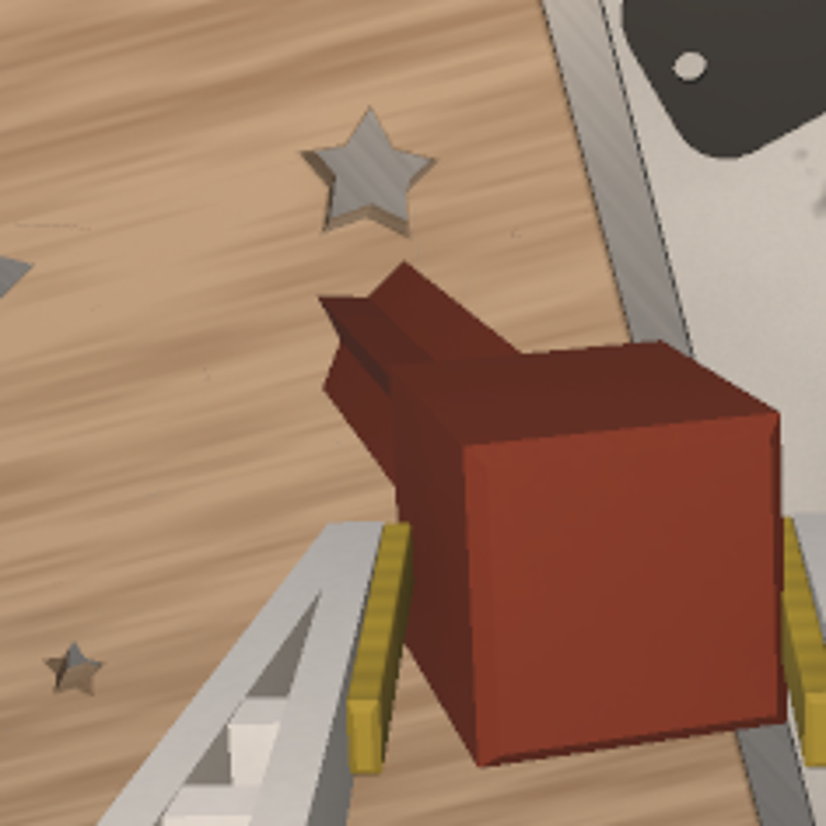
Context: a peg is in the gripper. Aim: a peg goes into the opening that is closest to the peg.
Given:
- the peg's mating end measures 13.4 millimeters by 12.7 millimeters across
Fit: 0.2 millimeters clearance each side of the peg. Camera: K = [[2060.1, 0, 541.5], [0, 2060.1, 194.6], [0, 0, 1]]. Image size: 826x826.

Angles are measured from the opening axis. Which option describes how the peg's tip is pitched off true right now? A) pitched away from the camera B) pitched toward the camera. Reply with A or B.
A
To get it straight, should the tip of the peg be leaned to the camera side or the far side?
Lean it 12° to the camera side.
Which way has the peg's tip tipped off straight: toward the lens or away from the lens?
Away from the lens, by 12°.
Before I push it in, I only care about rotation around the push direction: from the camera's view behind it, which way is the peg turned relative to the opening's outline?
Clockwise
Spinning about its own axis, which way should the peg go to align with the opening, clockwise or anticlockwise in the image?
It should go anticlockwise.
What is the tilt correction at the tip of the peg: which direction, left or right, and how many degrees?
Right, 13°
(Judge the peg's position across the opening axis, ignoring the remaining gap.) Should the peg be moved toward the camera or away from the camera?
toward the camera
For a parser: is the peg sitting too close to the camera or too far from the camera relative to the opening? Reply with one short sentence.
It is too far from the camera.
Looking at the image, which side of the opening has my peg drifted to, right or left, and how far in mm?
Right, 6.0 mm
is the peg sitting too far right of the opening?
yes
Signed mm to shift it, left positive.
6.0 mm
